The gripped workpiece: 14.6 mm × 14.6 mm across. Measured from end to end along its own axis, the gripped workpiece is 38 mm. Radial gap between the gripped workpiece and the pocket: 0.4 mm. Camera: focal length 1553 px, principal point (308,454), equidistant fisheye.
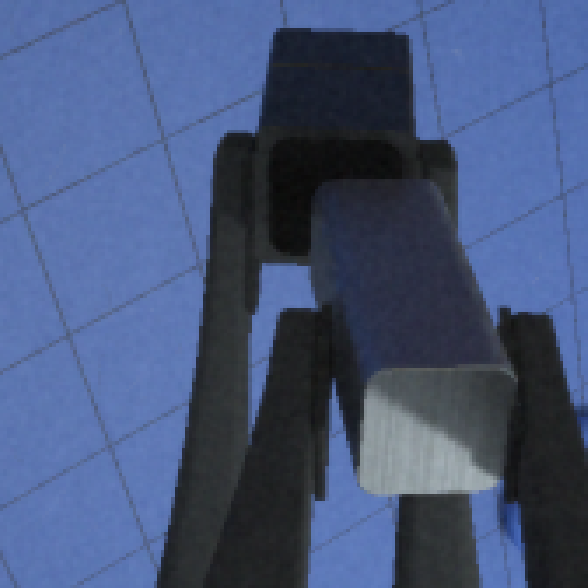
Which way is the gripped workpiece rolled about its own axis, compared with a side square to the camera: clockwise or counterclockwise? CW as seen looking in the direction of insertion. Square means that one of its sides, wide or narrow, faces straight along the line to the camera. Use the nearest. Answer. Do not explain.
Clockwise
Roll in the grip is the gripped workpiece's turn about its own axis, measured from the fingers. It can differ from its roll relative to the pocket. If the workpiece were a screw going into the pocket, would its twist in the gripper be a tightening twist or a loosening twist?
It would be a tightening twist of 3 degrees.
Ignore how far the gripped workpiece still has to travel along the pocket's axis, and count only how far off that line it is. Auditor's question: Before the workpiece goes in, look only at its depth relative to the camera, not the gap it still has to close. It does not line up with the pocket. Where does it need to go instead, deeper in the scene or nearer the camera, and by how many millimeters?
Nearer the camera, 3 mm
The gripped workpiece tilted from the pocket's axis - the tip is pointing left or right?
Left
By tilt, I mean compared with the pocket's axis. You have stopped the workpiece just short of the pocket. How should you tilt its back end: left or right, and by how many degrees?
Left, 9°
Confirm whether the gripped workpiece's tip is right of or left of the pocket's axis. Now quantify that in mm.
Right, 5 mm
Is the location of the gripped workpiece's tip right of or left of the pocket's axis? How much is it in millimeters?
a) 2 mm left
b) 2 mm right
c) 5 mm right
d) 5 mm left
c
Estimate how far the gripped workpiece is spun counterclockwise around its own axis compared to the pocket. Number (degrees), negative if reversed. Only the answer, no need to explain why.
-1
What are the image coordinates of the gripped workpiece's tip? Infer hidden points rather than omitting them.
(374,234)
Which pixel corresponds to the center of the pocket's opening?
(334,198)
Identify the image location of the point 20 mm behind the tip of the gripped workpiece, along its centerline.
(404,328)
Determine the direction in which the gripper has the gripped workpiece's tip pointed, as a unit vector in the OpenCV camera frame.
[-0.12, -0.60, 0.79]
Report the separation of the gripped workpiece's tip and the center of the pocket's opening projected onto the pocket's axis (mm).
3 mm
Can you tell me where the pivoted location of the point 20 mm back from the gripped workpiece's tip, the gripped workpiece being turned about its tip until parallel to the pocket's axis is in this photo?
(374,328)
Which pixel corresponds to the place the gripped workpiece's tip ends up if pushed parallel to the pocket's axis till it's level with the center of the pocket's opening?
(374,220)
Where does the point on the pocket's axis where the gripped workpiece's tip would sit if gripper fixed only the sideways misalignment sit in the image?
(333,212)
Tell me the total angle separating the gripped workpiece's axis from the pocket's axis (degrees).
9°
